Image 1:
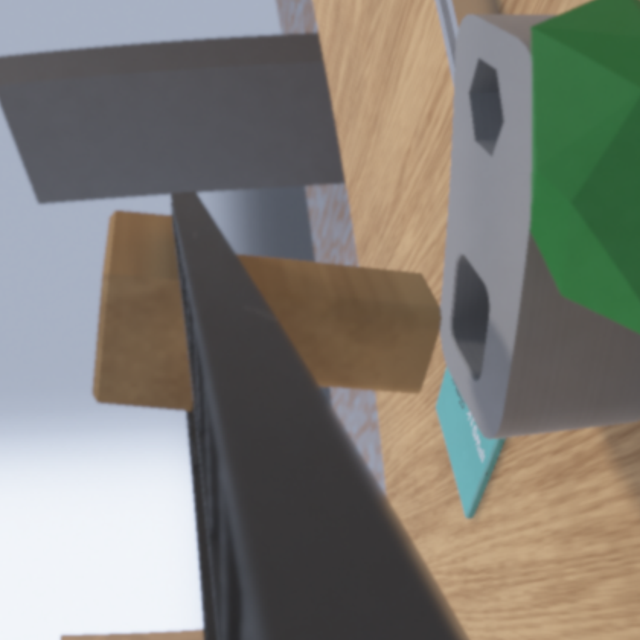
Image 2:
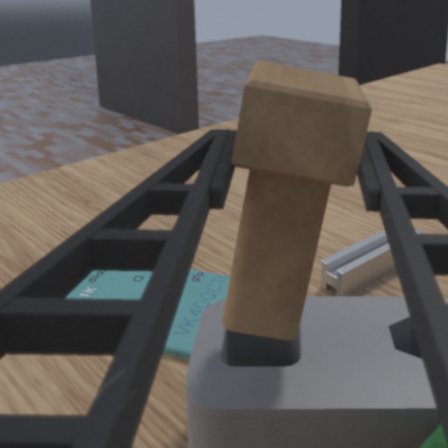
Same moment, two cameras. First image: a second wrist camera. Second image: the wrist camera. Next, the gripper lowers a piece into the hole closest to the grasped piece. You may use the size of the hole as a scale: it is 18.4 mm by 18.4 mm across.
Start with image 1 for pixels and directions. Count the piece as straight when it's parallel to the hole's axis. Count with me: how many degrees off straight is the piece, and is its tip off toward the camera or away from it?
5 degrees, away from the camera.
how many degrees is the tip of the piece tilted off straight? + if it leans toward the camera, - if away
-5°
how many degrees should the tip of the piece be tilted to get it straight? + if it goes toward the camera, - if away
+5°
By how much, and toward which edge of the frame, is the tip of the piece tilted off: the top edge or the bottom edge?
9° toward the bottom edge
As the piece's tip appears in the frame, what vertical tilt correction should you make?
Tip tilted up
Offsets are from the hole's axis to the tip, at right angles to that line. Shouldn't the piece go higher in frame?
Yes
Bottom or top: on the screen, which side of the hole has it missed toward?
bottom
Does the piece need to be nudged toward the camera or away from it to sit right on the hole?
Away from it
